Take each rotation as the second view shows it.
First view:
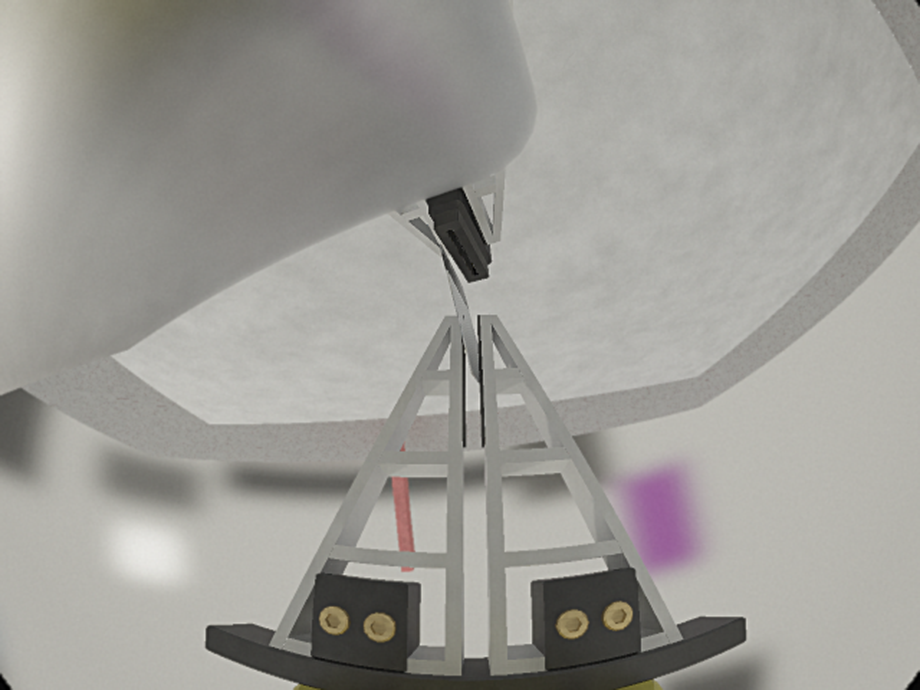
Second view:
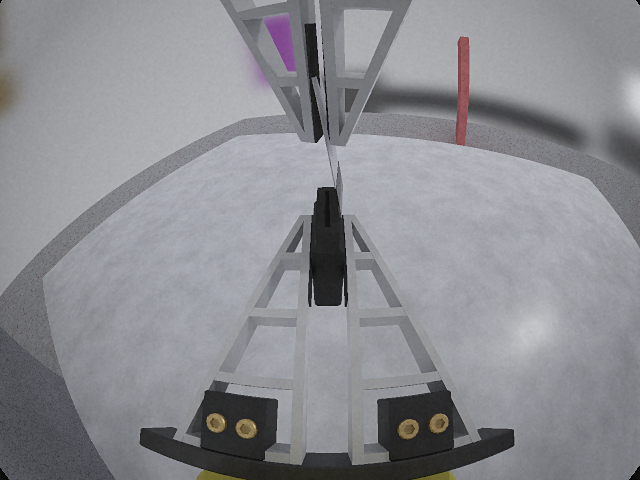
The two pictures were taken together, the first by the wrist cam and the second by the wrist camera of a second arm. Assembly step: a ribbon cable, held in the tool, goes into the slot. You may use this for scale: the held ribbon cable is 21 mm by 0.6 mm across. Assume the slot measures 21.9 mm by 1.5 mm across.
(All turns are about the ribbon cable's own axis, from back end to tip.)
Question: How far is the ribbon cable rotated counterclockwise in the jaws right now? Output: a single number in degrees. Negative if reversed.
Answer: 15
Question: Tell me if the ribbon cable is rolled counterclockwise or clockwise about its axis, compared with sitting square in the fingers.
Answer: Counterclockwise
